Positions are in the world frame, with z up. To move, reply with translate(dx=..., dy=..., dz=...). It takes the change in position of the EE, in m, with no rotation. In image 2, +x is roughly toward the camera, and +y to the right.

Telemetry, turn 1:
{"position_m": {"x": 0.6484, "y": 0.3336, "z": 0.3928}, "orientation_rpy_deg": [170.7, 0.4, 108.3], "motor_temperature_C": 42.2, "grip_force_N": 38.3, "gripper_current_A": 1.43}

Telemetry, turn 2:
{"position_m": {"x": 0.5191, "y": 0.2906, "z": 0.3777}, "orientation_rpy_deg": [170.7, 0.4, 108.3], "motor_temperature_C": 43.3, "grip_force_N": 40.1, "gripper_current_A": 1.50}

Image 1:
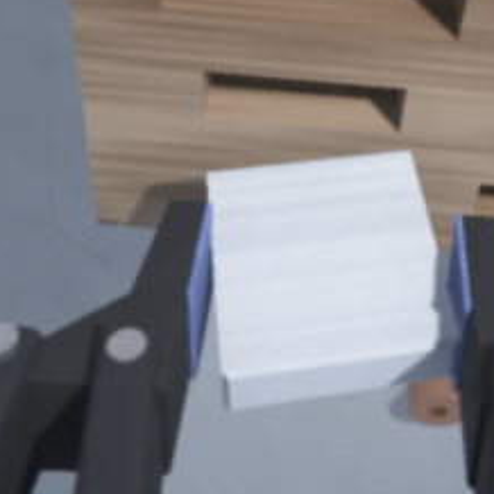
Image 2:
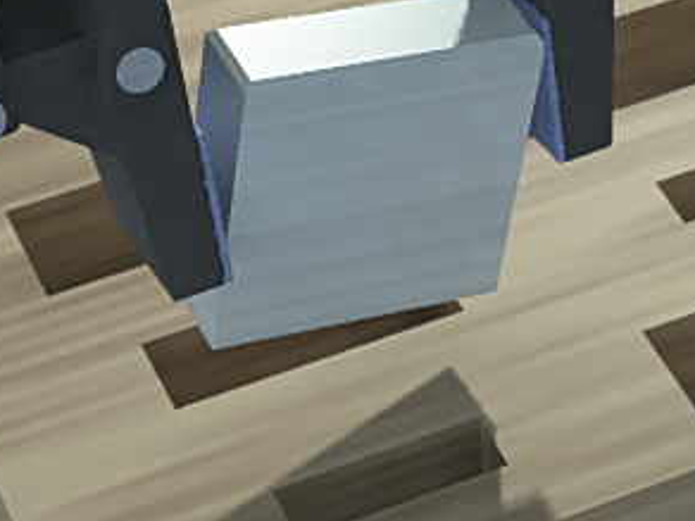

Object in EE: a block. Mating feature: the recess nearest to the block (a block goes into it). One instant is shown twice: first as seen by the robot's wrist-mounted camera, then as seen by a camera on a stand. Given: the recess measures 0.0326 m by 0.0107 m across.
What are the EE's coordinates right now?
{"x": 0.5191, "y": 0.2906, "z": 0.3777}
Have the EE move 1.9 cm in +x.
translate(dx=0.0190, dy=0.0000, dz=0.0000)
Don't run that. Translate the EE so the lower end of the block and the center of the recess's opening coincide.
translate(dx=-0.0058, dy=-0.0037, dz=-0.0097)
